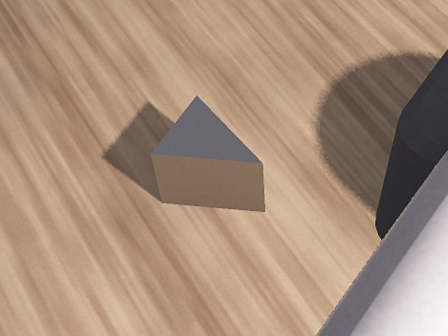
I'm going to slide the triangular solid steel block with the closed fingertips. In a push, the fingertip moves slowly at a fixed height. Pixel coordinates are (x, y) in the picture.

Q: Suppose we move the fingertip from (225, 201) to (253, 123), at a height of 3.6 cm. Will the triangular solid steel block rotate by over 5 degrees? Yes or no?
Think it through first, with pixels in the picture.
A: In the picture, it goes mostly up.
The center of mass is at (206, 162). Projected to the push's height, it's at (204, 144).
The push's line passes right of the center of mass.
Pushing up, right of the center of mass, turns it counterclockwise.
Answer: Yes
